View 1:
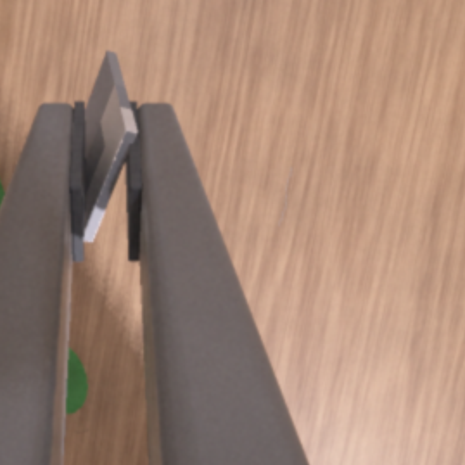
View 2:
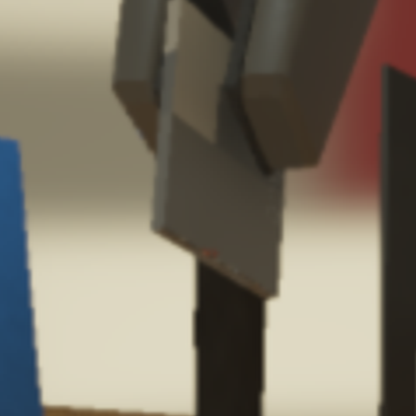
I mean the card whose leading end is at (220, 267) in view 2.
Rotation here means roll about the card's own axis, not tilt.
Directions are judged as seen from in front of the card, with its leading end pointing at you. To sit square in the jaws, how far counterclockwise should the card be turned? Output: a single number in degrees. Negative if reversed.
-19

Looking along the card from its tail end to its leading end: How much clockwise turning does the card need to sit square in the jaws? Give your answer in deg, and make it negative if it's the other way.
-19

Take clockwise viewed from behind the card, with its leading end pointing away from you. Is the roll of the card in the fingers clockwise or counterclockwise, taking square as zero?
Clockwise

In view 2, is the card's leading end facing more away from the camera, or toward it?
Toward
